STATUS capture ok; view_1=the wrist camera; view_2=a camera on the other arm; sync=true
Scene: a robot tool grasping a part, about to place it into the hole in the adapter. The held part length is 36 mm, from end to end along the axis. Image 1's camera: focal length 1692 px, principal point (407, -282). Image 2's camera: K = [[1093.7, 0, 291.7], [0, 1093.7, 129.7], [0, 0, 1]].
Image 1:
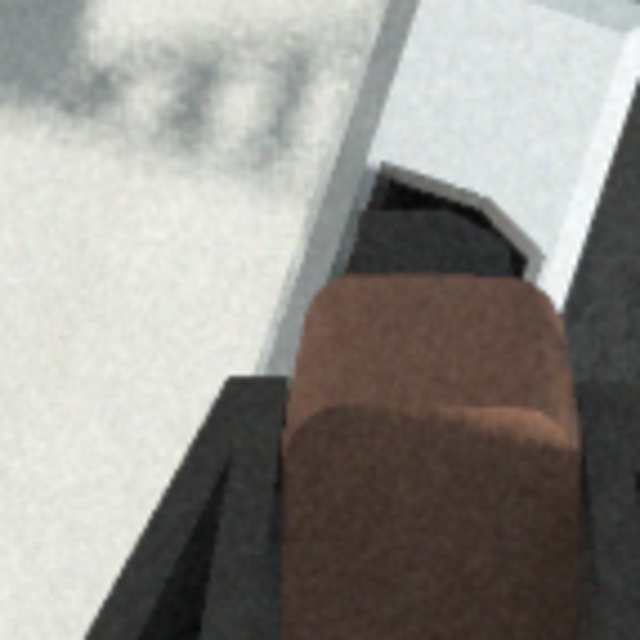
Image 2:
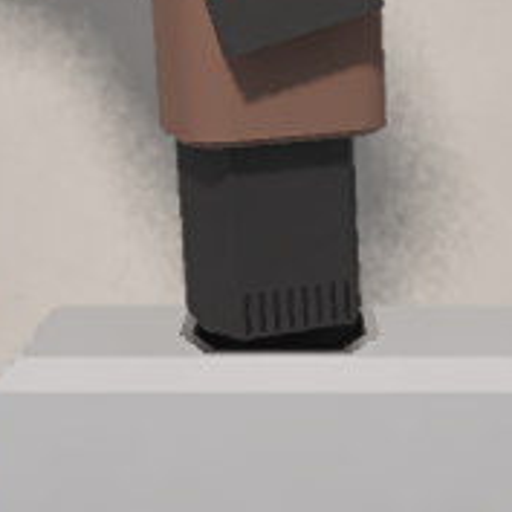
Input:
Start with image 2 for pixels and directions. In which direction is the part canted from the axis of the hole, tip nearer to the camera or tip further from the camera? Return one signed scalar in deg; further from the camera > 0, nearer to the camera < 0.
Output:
+0.4
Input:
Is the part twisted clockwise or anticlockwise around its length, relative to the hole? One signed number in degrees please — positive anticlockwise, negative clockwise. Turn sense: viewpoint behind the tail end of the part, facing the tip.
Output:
+17.9
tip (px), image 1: (433, 307)
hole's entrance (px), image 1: (432, 301)
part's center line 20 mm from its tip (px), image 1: (432, 427)
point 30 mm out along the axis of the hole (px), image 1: (434, 470)
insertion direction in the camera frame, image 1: [0.01, 0.01, 1.00]
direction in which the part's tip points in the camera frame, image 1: [0.02, -0.04, 1.00]
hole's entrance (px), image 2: (279, 330)
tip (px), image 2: (280, 315)
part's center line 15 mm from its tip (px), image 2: (271, 153)
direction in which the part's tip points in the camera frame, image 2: [0.05, 0.99, 0.12]
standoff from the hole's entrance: 1.4 mm
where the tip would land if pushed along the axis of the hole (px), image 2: (280, 330)
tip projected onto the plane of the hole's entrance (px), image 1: (433, 301)
